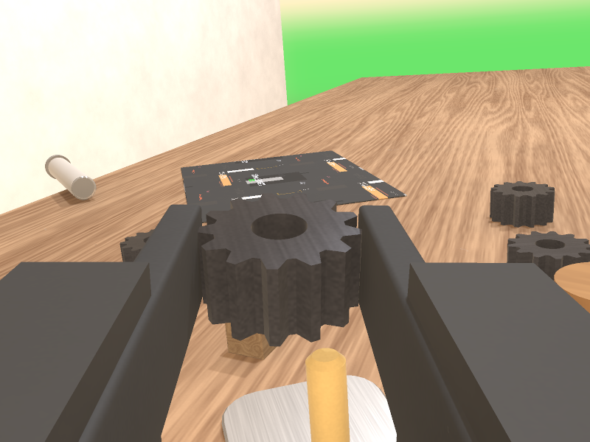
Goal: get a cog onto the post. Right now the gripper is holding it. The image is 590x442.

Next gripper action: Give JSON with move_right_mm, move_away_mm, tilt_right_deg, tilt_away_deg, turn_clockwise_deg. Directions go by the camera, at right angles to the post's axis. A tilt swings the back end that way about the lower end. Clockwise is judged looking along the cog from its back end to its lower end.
{"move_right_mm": 8.8, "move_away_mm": 2.2, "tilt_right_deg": -3, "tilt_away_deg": 10, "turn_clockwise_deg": 0}
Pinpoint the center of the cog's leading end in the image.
x=281, y=296
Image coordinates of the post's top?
x=325, y=354
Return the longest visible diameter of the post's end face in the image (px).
27 px
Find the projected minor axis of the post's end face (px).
14 px
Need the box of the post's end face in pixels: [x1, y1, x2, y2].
[311, 347, 338, 361]
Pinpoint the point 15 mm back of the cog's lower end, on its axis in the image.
x=279, y=235
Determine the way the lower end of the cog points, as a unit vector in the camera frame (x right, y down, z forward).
[0.01, 0.89, 0.45]
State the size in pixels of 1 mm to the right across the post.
4.4
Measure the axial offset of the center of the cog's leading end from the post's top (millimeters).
16 mm
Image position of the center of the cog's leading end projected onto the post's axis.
x=321, y=289
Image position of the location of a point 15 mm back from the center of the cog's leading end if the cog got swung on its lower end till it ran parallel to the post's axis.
x=275, y=231
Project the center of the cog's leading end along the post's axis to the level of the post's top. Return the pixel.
x=286, y=362
